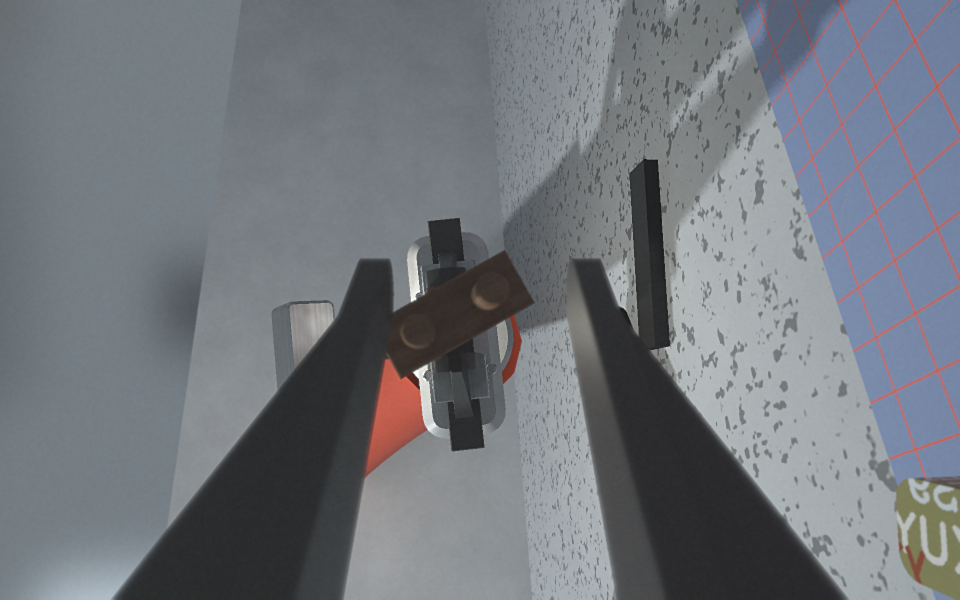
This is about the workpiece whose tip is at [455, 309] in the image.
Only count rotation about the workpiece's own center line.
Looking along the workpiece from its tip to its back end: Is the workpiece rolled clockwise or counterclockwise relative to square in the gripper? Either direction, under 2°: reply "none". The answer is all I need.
Counterclockwise
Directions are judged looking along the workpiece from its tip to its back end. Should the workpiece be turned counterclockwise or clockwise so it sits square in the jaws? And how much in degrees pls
Clockwise, 23°
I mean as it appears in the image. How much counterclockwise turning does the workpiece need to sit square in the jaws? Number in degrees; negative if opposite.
-23
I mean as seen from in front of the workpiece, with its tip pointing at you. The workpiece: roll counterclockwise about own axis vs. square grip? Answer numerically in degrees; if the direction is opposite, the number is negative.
23
